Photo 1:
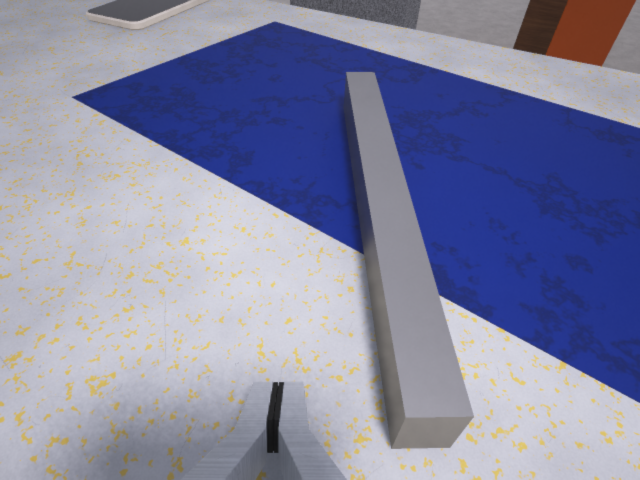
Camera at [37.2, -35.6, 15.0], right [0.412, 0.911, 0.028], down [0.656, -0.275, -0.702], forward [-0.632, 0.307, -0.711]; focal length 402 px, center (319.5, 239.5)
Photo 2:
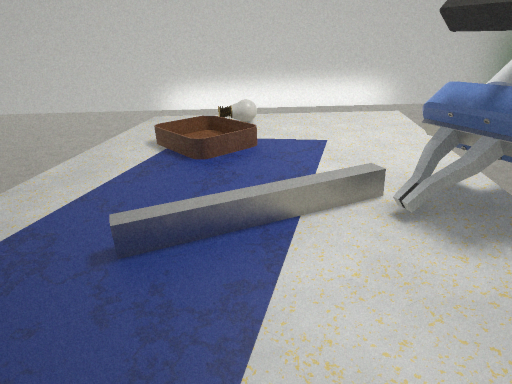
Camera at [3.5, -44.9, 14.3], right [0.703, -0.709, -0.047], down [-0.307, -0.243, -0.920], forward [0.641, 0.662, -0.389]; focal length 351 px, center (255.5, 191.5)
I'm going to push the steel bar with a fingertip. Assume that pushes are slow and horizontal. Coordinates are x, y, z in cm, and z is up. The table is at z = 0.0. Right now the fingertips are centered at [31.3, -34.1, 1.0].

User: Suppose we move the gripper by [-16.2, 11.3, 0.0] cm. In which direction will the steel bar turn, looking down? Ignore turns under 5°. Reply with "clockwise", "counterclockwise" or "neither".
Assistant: neither
